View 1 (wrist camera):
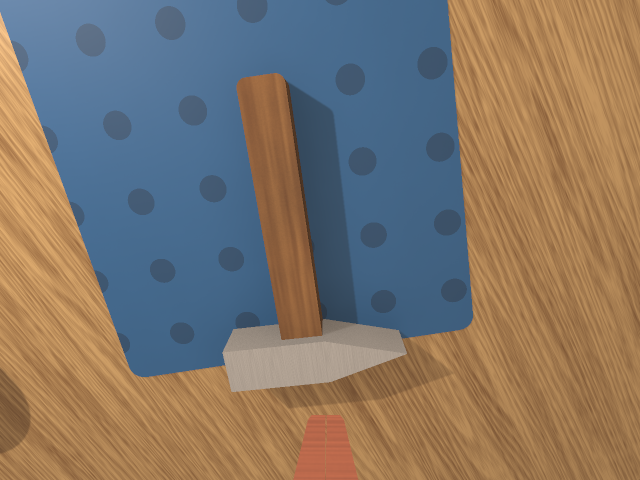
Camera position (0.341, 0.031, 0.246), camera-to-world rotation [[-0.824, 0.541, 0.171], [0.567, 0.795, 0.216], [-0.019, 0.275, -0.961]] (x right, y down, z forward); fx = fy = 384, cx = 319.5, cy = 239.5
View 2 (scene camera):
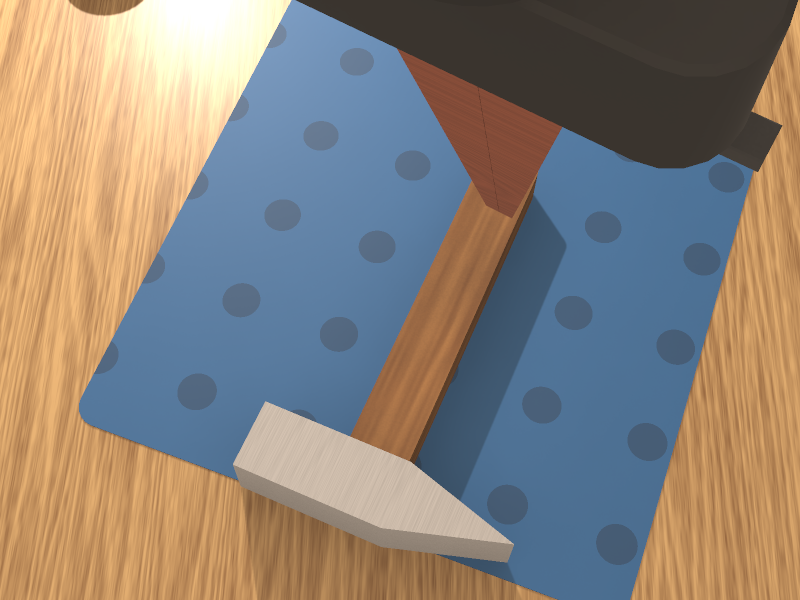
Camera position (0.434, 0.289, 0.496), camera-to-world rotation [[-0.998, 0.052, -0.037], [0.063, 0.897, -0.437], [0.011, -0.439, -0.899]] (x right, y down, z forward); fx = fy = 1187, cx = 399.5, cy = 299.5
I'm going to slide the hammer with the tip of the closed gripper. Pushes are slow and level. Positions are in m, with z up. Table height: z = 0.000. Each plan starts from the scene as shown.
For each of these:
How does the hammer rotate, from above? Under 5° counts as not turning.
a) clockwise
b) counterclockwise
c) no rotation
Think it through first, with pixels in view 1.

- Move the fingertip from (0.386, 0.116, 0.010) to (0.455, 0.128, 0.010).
Center of mass: (298, 341)
Path: (344, 280) to (270, 346)
Looking along the push, its line passes 0.009 m right of the center of mass.
Pushing on the right turns it counterclockwise.
Answer: b

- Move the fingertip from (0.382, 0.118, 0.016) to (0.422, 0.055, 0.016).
Center of mass: (298, 341)
Path: (351, 282) to (242, 238)
Looking along the push, its line passes 0.054 m right of the center of mass.
Pushing on the right turns it counterclockwise.
Answer: b

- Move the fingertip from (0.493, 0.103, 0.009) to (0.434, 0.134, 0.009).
Center of mass: (298, 341)
Path: (206, 345) to (299, 335)
Looking along the push, its line passes 0.001 m left of the center of mass.
That leaves almost no lever to turn it.
Answer: c

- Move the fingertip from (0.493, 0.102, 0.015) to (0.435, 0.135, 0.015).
Center of mass: (298, 341)
Path: (202, 348) to (298, 342)
Looking along the push, its line passes 0.001 m right of the center of mass.
That leaves almost no lever to turn it.
Answer: c

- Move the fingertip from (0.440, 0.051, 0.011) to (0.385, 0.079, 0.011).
Center of mass: (298, 341)
Path: (217, 246) to (312, 234)
Looking along the push, its line passes 0.072 m left of the center of mass.
Pushing on the left turns it clockwise.
Answer: a

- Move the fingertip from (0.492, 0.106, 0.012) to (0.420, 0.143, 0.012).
Center of mass: (298, 341)
Path: (208, 349) to (324, 336)
The line of the push goes through the center of mass.
That leaves almost no lever to turn it.
Answer: c
